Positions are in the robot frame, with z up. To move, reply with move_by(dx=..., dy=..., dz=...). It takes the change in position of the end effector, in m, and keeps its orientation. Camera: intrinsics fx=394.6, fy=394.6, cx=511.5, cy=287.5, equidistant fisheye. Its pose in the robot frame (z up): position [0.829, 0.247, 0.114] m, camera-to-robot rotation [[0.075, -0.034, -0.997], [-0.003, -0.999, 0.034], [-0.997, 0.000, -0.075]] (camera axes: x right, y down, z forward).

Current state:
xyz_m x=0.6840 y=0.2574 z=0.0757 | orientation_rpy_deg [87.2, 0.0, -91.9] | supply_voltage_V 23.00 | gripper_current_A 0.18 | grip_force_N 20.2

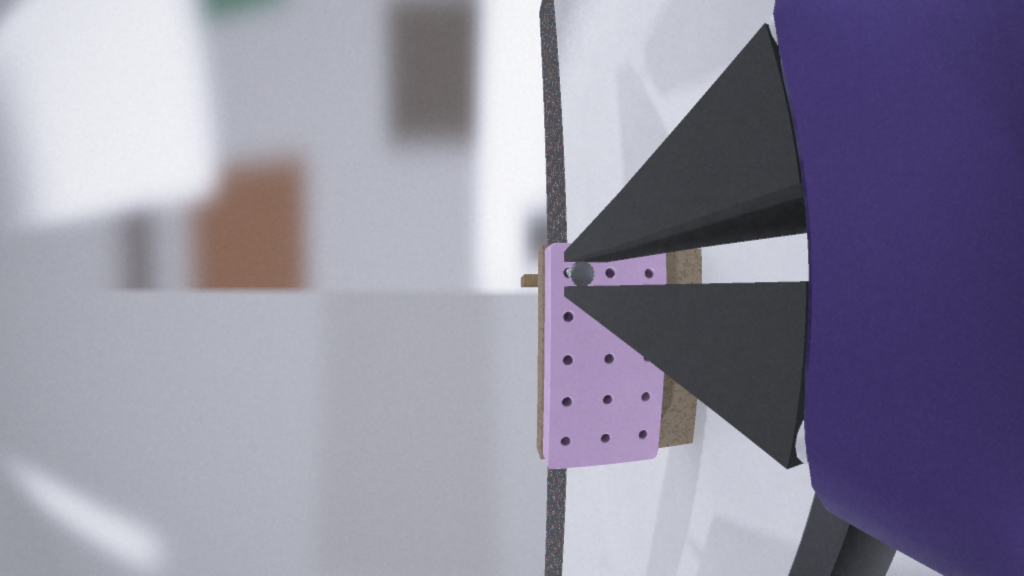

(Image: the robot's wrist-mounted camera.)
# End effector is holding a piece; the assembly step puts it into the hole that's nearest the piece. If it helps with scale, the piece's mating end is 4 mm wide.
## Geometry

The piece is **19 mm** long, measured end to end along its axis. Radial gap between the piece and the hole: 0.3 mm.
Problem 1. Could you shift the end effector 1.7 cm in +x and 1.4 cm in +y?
move_by(dx=0.0170, dy=0.0140, dz=0.0000)
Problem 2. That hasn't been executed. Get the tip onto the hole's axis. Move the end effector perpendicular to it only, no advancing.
move_by(dx=0.0000, dy=-0.0001, dz=-0.0008)
